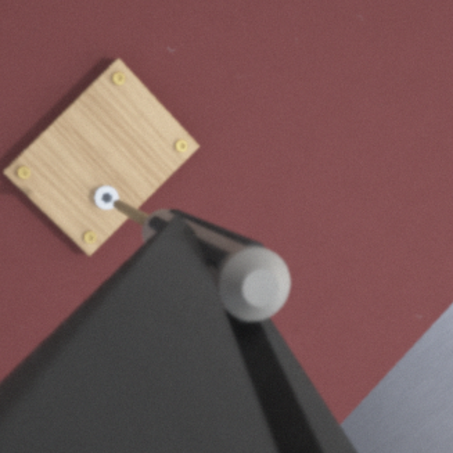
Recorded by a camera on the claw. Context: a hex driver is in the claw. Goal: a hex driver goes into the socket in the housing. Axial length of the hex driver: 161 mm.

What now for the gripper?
It's lined up and straight, so push it straight in.

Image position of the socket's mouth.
(106, 197)

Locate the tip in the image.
(117, 204)

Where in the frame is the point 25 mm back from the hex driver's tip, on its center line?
(127, 210)

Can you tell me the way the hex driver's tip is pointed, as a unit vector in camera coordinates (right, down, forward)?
[-0.22, -0.16, 0.96]

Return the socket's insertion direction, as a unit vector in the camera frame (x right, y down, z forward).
[-0.23, -0.17, 0.96]

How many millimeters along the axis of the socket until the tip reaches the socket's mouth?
Hard to tell from nearly end-on: probably 26 to 56 mm. A side view would settle it.

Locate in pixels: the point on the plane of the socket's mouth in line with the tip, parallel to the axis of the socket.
(106, 197)
